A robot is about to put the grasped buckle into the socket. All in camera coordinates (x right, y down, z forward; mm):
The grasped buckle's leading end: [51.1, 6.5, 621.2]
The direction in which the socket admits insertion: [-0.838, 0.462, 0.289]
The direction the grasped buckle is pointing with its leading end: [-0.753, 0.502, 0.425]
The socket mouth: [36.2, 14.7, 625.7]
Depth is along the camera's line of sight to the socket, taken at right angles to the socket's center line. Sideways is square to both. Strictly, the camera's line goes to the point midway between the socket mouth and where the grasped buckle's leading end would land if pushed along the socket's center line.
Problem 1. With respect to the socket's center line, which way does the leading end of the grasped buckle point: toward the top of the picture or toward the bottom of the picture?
Down
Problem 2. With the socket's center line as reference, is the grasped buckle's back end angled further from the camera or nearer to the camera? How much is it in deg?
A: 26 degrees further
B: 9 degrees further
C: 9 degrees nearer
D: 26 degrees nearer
C
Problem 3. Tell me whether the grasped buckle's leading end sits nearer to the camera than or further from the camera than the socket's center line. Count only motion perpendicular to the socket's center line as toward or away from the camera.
Further
